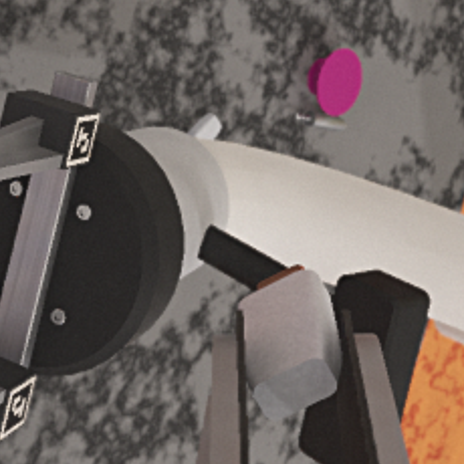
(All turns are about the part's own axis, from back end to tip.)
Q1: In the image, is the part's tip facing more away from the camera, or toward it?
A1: away

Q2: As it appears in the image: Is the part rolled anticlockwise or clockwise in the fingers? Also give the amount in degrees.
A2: anticlockwise, 28 deg

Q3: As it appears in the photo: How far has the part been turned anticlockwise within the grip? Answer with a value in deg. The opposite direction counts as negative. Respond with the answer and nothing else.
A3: 28

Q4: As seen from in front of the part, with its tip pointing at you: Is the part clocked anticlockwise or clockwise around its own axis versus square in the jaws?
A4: clockwise
